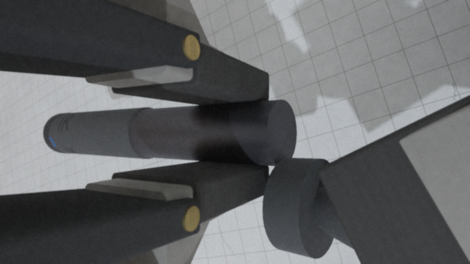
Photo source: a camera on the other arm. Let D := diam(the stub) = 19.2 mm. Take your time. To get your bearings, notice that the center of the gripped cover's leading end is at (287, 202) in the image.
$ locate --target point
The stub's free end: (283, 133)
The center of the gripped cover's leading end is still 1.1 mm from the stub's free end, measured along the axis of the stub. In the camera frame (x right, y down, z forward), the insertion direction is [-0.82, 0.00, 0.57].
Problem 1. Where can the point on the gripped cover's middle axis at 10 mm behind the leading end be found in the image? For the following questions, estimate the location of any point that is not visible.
(320, 207)
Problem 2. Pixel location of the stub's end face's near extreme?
(267, 128)
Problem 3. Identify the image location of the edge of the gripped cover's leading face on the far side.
(307, 200)
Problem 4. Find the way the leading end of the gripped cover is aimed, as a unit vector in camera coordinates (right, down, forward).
[-0.78, 0.03, 0.63]
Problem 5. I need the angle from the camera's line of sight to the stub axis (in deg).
64°
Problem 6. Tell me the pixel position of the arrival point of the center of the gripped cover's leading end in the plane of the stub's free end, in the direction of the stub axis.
(283, 202)
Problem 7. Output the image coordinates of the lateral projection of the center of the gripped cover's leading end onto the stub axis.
(286, 133)
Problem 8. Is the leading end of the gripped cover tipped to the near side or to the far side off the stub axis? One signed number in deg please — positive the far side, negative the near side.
5
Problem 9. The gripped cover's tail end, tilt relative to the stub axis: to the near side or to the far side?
near side
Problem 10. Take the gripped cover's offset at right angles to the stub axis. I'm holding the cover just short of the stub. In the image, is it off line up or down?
down
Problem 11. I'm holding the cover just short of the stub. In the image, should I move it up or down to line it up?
up
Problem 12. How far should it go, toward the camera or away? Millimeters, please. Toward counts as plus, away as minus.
+2.7 mm
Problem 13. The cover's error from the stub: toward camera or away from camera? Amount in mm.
Away from camera, 2.7 mm.
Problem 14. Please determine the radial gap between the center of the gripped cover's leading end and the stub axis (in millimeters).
19.8 mm
